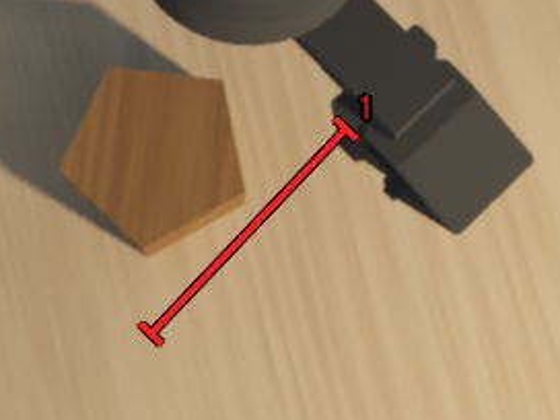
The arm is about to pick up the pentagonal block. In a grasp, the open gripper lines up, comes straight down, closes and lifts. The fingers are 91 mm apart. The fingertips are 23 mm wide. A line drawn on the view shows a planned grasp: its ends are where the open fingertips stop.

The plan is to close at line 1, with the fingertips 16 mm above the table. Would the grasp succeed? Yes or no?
No
